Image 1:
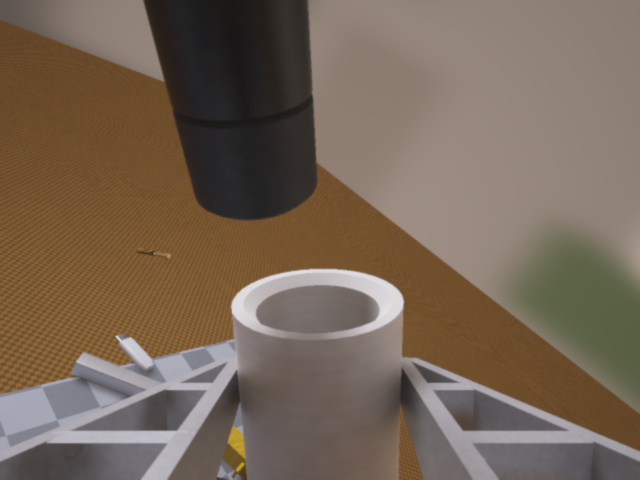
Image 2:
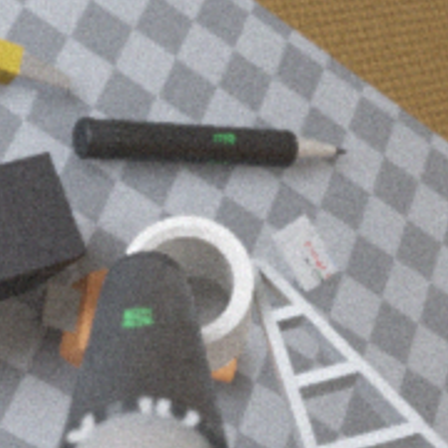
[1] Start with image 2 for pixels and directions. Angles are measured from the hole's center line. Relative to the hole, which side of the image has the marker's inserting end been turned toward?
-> Left
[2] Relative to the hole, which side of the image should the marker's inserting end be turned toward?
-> Right
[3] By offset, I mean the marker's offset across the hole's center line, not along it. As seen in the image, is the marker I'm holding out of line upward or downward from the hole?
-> downward
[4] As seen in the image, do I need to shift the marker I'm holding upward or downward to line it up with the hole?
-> upward
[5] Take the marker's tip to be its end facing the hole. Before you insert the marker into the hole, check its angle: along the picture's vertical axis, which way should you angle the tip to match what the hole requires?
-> Down
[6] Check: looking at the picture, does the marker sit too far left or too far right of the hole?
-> Too far left
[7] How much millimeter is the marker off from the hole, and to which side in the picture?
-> 7 mm to the left
